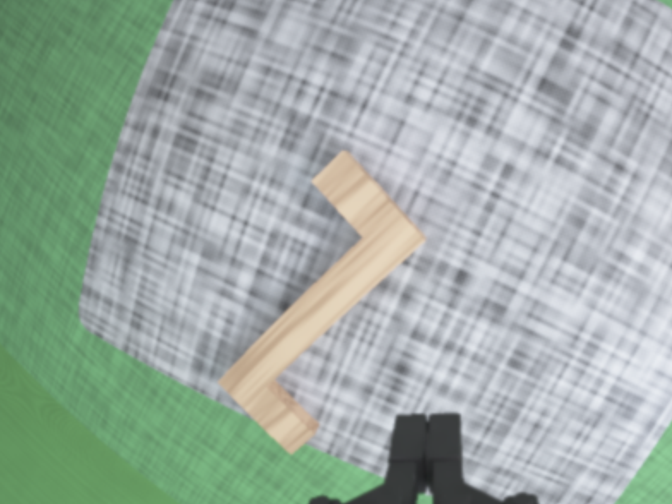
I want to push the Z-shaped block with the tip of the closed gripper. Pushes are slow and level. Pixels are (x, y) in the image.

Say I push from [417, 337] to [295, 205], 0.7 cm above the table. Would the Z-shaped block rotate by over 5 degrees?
Yes
